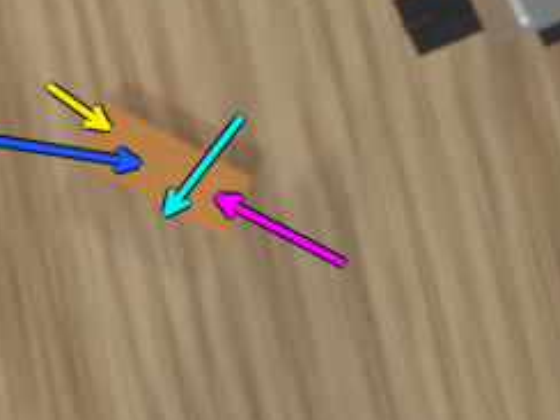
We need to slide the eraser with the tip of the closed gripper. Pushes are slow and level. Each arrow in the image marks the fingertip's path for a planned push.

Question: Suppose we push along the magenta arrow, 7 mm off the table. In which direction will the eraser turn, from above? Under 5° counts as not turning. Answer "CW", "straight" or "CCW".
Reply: straight
